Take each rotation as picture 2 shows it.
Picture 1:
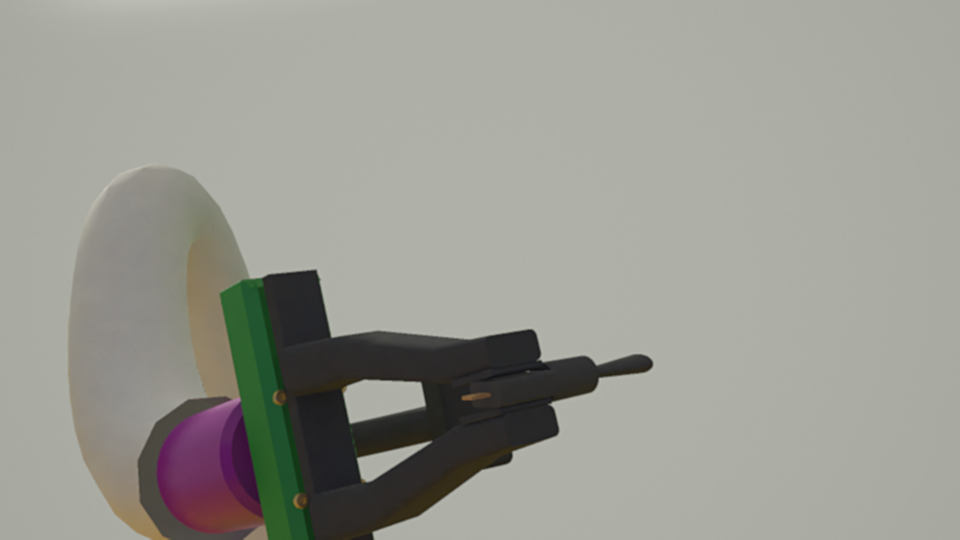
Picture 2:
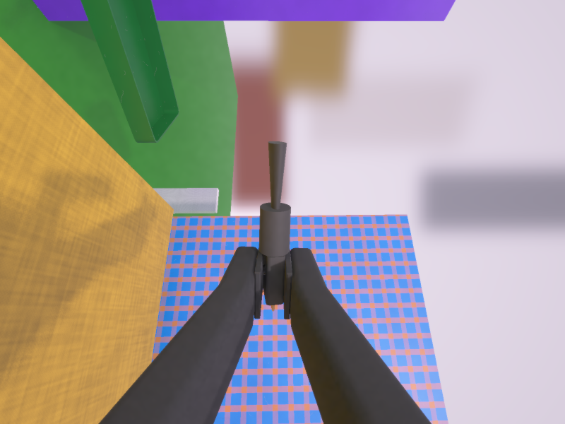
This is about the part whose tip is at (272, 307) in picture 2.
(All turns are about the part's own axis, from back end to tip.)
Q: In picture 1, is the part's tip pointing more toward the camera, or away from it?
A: Toward
